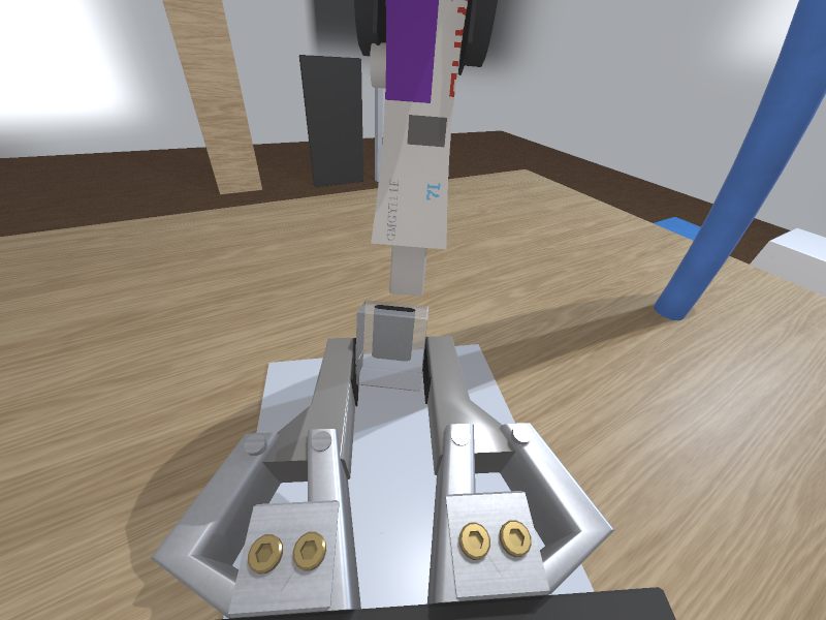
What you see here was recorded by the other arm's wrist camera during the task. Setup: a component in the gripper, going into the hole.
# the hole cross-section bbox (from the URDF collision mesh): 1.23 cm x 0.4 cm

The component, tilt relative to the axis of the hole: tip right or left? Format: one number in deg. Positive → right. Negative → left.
0
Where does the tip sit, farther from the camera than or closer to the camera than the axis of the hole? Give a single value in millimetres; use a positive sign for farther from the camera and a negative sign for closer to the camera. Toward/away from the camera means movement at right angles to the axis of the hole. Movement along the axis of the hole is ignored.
8.0
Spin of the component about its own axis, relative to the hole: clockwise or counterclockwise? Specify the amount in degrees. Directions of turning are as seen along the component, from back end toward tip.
2° counterclockwise
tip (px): (406, 294)
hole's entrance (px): (394, 308)
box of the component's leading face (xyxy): [390, 291, 421, 296]
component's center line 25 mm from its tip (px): (412, 212)
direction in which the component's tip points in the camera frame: [-0.08, 0.95, 0.30]
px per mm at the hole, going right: 3.4
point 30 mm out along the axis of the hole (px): (402, 202)
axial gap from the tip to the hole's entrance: 2.4 mm
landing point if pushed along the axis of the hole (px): (405, 301)
